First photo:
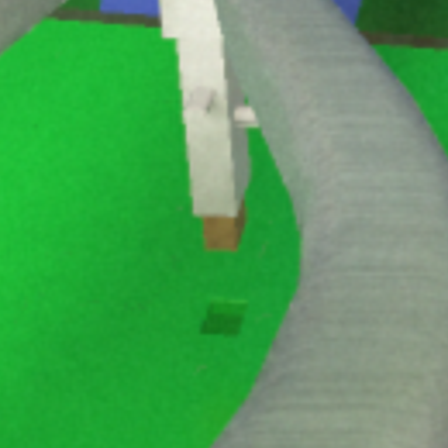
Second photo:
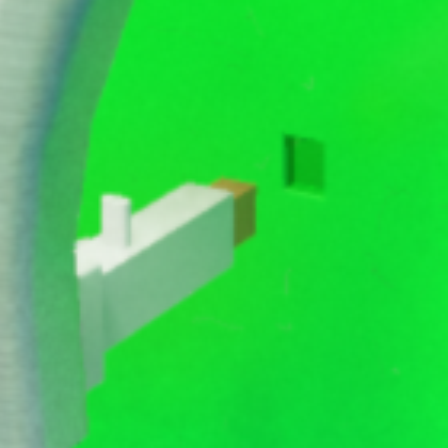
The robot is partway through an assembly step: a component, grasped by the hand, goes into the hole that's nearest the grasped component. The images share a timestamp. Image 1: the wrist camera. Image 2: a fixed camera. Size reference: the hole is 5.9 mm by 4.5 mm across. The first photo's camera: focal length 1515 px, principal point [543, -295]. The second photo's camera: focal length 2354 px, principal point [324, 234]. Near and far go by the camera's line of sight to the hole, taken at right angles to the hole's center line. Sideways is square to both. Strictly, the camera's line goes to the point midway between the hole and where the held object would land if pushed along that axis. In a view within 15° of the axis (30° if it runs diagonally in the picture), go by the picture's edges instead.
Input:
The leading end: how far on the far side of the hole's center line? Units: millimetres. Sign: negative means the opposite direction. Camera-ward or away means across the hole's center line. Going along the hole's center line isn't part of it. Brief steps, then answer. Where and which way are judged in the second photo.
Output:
The second photo: leading end at [240, 205], hole at [303, 166]
The first photo: leading end at [226, 236], hole at [223, 316]
Let g be the gap along the axis, d the offset away from the second photo's camera, and s the offset downward in the second photo
s ≈ -0.2 mm
In the second photo it looks 7.2 mm out along the axis: 0.61 g + 0.79 d = 7.2
In the first photo it looks 0.3 mm across the axis (right is positive): 0.9 d - 0.43 s = 0.3
Solving: g = 11.5 mm, d = 0.2 mm
So: 0.2
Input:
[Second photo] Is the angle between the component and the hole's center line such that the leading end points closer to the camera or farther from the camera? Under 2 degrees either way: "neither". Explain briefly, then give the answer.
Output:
Leading end at [240, 205]
20 mm back along its center line: [134, 272]
If it were straight, that would be at [122, 280]
The difference has a component of 13.6 px closer to the camera
At about 8.16 px/mm, that's 13.6 / 8.16 = 1.7 mm
Its back end leans asin(1.7 / 20) = 5° that way, so its leading end points farther from the camera
So: Farther
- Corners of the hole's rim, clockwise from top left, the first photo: [211, 299], [247, 302], [236, 334], [199, 331]
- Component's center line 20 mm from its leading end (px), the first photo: [213, 95]
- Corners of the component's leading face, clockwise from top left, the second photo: [223, 177], [257, 183], [257, 233], [222, 226]
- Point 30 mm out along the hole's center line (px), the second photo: [135, 274]
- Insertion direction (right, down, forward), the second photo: [0.51, -0.35, 0.79]
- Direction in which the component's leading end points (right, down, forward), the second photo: [0.45, -0.31, 0.84]
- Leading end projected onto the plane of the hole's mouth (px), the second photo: [301, 166]
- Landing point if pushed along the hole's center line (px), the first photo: [225, 316]
